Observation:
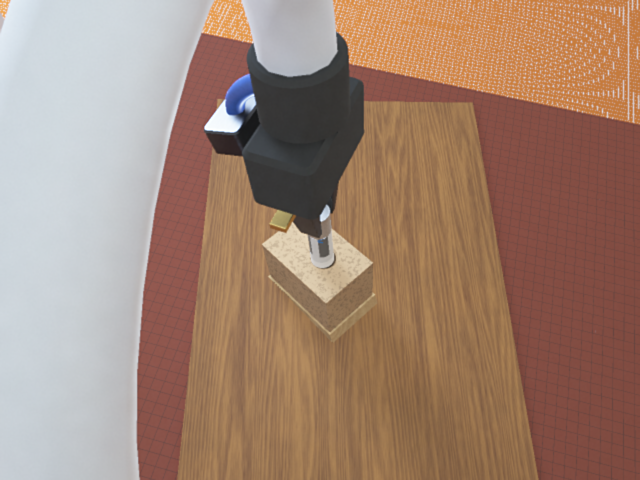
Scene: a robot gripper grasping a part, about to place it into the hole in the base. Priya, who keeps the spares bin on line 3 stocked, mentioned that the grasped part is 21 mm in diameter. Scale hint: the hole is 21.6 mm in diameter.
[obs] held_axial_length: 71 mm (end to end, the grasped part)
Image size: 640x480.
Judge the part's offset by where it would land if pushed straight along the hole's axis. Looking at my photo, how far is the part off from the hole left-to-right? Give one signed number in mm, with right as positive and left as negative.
-1.7 mm

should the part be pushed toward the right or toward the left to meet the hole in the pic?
toward the right

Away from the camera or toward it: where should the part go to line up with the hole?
Away from it

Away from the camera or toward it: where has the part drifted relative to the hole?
Toward it

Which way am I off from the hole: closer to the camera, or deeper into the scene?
Closer to the camera.
